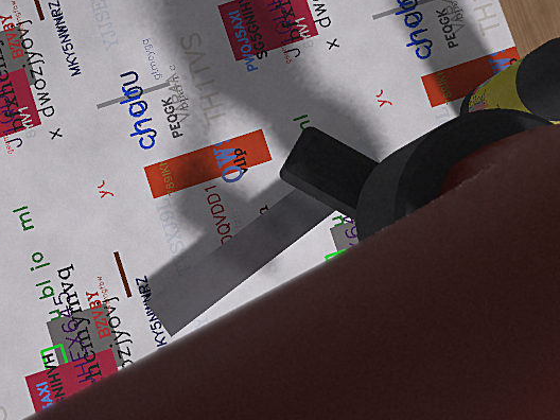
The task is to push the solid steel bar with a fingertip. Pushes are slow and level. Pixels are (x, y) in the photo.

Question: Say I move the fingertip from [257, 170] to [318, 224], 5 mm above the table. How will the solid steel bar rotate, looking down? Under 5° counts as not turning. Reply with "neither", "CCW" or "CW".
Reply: CW
